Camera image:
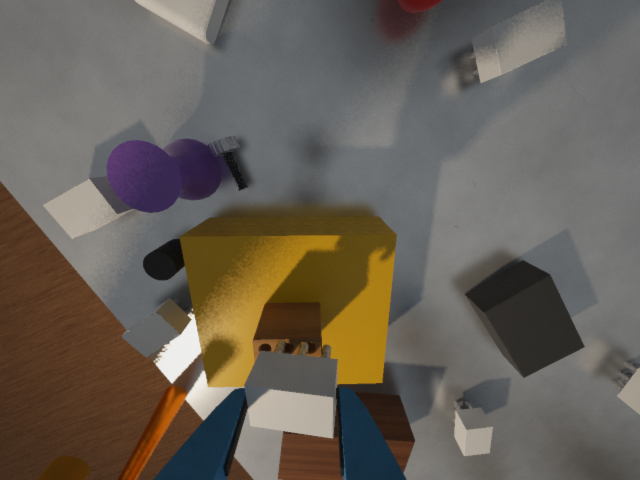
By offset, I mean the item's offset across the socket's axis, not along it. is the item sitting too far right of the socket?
yes

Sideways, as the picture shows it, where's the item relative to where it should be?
Too far right

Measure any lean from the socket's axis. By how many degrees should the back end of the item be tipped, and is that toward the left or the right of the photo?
9°, toward the right.

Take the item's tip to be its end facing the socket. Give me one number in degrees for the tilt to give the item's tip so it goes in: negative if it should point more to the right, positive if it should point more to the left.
+9°

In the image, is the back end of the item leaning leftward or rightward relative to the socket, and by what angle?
Leftward, 9°

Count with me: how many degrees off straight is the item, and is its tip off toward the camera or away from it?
3 degrees, toward the camera.

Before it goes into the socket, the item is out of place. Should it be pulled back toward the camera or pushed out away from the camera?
Pushed out

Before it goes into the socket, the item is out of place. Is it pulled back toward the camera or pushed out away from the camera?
Pulled back
